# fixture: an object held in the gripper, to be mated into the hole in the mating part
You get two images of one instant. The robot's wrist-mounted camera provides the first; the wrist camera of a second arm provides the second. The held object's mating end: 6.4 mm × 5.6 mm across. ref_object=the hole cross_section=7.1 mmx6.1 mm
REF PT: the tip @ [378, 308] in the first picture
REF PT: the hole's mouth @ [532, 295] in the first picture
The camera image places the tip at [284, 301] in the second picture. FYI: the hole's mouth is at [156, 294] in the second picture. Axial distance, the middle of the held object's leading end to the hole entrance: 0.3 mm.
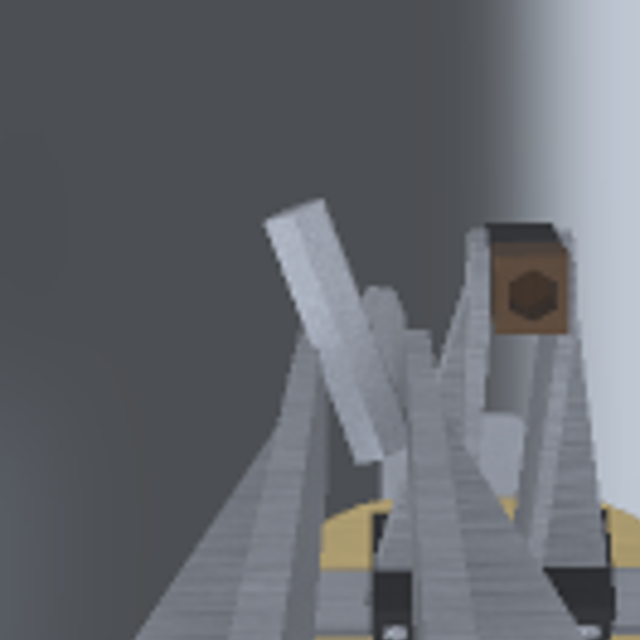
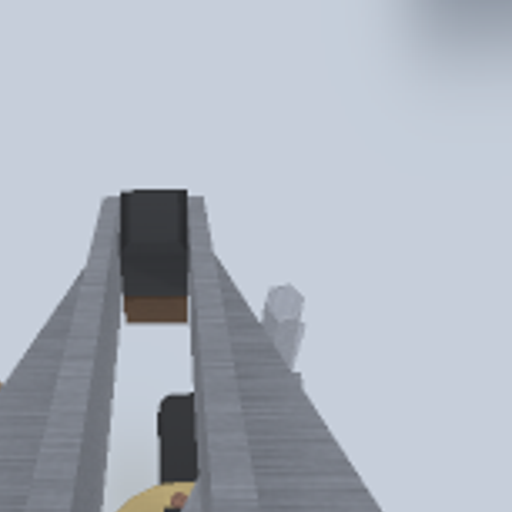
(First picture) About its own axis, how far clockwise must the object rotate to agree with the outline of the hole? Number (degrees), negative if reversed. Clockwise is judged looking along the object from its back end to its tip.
20
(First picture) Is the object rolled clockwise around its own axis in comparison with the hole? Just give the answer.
No
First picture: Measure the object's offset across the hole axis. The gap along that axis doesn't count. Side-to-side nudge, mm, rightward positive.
19.7 mm
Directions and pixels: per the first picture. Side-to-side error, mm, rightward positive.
-19.7 mm
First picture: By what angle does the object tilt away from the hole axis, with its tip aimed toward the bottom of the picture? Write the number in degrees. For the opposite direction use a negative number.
4
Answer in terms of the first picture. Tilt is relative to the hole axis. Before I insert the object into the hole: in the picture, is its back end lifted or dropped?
Lifted
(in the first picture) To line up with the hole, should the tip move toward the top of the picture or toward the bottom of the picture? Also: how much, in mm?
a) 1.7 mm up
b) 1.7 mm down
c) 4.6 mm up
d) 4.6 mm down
a
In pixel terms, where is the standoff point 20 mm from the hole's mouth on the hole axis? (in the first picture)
[547, 334]
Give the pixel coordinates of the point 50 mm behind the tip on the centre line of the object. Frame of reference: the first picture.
[374, 395]
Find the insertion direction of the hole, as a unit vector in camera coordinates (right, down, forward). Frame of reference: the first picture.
[0.02, -0.20, 0.98]
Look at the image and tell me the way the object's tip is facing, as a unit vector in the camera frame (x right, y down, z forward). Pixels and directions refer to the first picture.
[0.03, -0.14, 0.99]
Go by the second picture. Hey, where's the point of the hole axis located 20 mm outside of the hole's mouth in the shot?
[158, 346]
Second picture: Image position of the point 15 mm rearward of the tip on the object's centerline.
[278, 336]
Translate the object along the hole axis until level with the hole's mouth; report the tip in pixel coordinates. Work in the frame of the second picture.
[284, 300]
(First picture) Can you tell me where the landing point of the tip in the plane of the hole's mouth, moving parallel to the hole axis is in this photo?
[378, 308]
